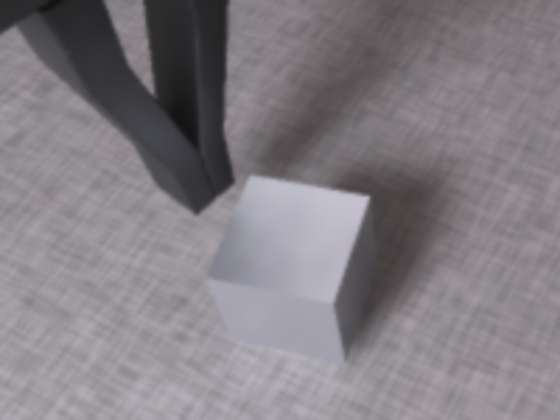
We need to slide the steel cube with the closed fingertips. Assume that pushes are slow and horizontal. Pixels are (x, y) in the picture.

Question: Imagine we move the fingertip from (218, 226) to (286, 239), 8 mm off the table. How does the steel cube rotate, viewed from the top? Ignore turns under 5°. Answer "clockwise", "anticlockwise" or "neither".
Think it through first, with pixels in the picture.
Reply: In the picture, it goes mostly right.
The center of mass is at (298, 270). Projected to the push's height, it's at (303, 290).
The push's line passes above the center of mass.
Pushing right, above the center of mass, turns it clockwise.
Answer: clockwise
